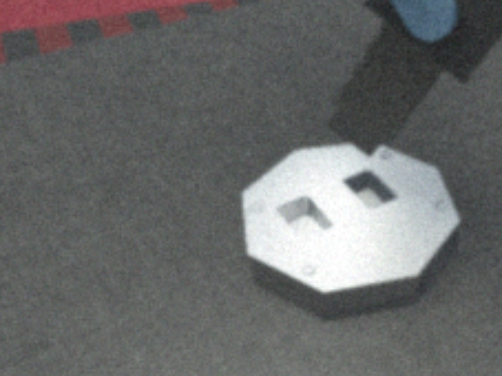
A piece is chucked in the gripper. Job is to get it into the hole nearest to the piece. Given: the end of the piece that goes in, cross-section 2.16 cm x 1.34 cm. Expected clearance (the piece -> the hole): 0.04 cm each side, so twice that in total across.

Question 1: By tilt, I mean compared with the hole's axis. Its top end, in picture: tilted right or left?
right
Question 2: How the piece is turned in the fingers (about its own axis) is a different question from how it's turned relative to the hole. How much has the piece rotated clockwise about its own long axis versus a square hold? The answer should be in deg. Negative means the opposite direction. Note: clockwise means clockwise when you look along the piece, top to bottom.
-3
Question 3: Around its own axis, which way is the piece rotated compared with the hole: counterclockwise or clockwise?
Counterclockwise
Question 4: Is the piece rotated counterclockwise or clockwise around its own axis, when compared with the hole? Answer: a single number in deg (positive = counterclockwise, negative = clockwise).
33
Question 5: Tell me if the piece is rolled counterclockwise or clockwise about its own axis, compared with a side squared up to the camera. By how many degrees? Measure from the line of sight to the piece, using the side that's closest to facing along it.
4° clockwise
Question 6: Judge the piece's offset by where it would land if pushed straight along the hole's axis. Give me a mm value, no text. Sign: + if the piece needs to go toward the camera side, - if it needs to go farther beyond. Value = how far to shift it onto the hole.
4.0
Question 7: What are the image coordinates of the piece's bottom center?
[354, 135]
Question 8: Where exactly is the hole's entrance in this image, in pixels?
[369, 188]
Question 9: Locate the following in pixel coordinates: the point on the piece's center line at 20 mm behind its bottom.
[379, 100]
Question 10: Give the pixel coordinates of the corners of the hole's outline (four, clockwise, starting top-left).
[341, 180], [369, 168], [398, 196], [370, 209]
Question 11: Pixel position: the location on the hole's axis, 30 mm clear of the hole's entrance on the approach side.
[369, 130]
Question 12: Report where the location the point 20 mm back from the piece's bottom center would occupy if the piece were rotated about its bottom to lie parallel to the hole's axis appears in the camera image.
[352, 93]
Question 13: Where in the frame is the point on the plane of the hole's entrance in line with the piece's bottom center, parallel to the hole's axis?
[355, 182]
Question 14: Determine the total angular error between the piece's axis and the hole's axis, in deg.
30
